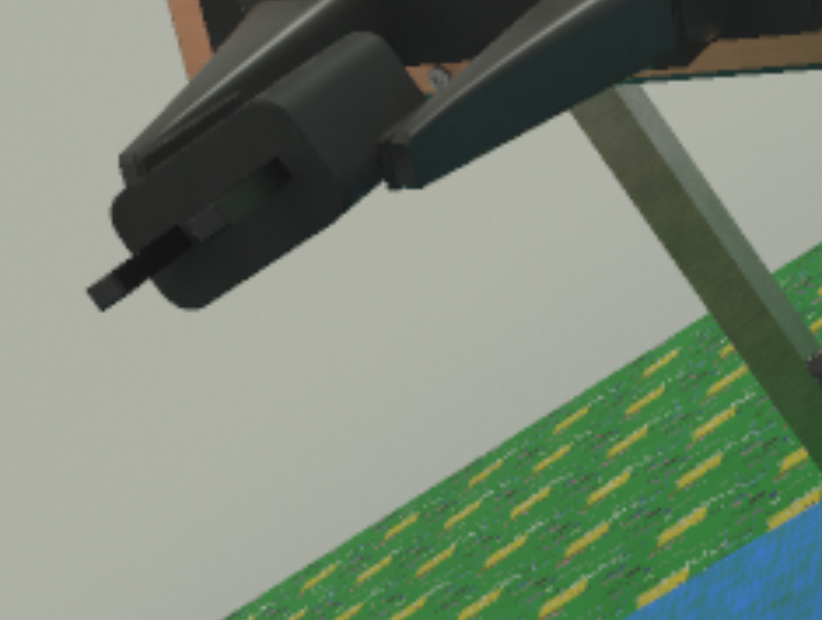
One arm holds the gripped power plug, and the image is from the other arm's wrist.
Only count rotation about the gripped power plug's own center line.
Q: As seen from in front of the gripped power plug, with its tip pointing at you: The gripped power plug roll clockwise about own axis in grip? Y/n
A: no
